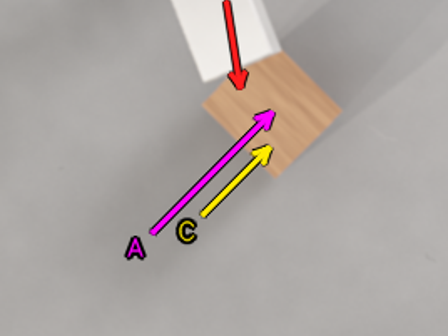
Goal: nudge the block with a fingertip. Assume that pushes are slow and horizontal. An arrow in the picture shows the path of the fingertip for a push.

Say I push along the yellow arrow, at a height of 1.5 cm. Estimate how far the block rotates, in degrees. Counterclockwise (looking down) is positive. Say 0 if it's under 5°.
7
